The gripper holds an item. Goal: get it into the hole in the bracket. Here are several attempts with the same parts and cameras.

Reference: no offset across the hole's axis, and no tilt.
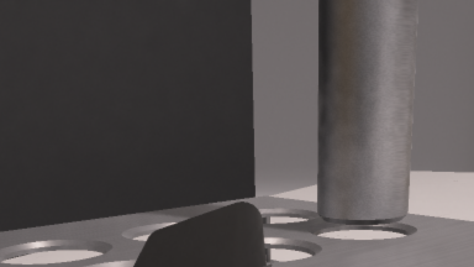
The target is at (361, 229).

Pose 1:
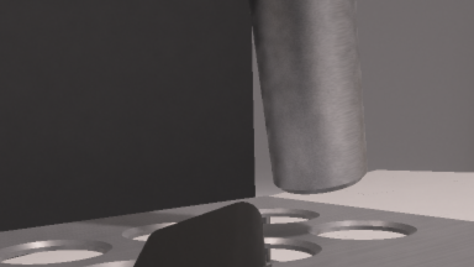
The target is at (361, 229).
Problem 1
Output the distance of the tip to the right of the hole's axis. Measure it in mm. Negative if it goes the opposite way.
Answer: -13.7
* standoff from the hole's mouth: 17.2 mm

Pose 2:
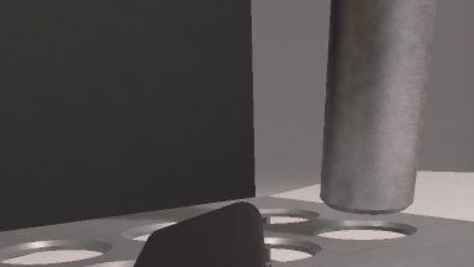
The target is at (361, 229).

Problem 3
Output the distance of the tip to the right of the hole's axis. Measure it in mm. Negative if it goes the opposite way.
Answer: 1.1
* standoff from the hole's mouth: 9.2 mm

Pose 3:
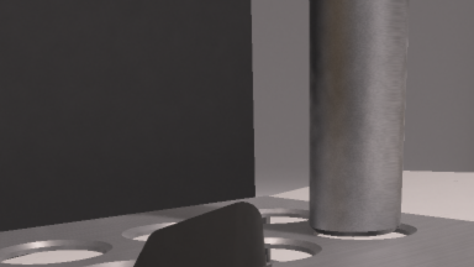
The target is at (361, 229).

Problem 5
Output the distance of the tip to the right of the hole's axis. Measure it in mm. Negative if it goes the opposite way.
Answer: -2.4
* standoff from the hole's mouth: 0.3 mm

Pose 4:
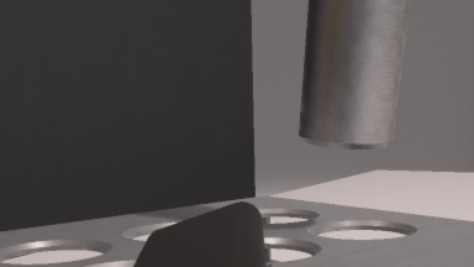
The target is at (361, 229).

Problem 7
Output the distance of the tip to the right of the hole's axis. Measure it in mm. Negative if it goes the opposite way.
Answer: -6.3
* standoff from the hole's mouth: 28.4 mm

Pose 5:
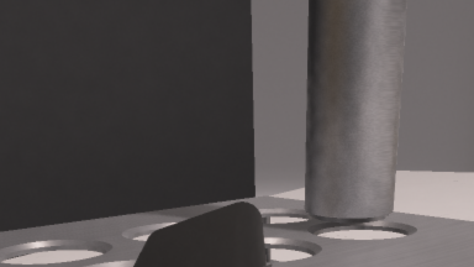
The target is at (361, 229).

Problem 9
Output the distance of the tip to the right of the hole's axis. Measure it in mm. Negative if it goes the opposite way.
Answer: -4.7
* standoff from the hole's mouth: 4.2 mm

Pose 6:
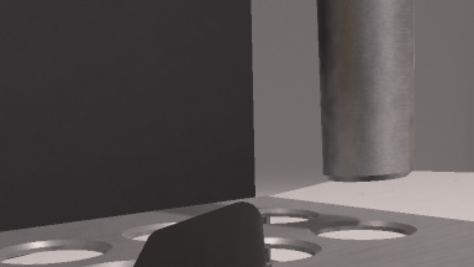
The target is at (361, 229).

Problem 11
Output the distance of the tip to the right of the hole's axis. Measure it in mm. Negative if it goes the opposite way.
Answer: 1.6
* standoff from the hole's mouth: 16.8 mm

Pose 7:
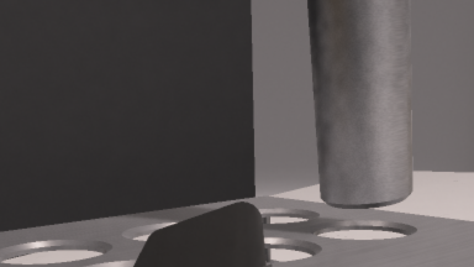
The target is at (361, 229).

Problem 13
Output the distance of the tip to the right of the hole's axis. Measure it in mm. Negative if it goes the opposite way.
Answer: 1.2
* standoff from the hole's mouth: 10.4 mm
